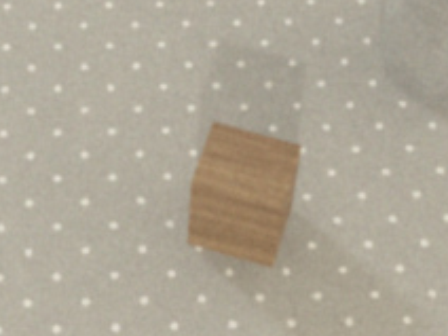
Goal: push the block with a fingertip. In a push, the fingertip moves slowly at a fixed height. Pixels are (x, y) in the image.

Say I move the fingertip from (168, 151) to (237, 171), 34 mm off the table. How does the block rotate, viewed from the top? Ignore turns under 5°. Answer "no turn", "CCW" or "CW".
CW

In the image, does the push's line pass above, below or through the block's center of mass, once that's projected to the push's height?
Above it
